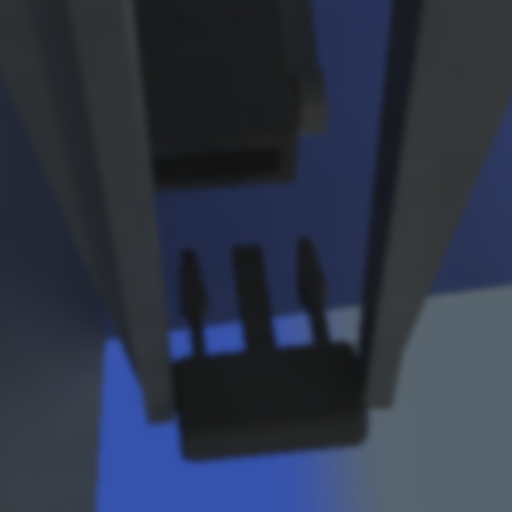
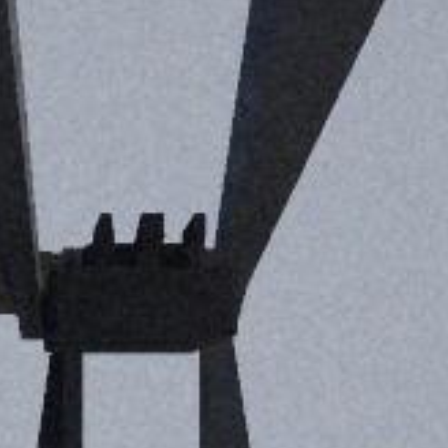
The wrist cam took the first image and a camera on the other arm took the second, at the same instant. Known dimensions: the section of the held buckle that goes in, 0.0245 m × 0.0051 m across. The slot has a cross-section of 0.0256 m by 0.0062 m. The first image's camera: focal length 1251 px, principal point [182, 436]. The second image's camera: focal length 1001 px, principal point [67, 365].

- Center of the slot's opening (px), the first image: [198, 166]
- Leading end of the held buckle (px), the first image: [246, 253]
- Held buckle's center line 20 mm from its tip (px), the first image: [259, 342]
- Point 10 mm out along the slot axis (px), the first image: [201, 217]
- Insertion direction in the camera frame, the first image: [-0.05, -0.87, 0.49]
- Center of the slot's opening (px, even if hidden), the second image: [119, 325]
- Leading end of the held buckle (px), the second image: [152, 224]
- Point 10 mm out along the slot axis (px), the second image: [114, 329]
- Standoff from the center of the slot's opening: 0.13 cm
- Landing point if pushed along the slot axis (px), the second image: [153, 223]
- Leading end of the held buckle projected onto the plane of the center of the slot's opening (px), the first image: [245, 247]
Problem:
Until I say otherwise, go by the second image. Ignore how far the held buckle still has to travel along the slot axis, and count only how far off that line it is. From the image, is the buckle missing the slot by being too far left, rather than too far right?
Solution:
No
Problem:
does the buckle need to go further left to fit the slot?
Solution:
yes
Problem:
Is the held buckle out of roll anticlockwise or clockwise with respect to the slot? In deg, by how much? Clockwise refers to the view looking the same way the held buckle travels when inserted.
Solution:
0 degrees
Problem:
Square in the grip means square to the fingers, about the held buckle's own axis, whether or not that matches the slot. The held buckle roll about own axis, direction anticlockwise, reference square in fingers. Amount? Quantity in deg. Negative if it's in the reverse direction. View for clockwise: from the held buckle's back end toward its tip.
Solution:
0
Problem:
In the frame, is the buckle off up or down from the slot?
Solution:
up
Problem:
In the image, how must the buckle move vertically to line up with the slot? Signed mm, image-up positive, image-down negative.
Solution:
-21.2 mm
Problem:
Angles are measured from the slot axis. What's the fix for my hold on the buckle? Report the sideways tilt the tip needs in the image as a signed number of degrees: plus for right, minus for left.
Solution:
2°
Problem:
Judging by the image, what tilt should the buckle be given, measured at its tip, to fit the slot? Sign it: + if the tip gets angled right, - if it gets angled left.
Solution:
2°
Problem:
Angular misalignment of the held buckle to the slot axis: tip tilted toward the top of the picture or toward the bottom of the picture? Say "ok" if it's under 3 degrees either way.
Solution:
Up
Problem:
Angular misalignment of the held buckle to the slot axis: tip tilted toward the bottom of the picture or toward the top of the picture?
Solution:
Up
